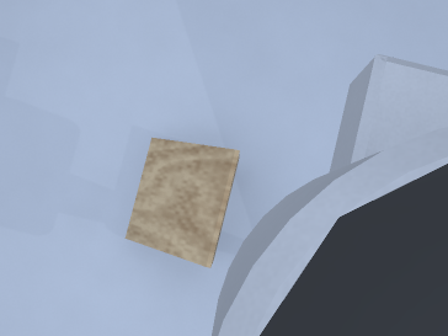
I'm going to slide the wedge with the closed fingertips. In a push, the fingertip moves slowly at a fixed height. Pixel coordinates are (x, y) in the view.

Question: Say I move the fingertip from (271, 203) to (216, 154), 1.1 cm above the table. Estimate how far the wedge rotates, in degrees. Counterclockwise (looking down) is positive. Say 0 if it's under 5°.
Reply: 22
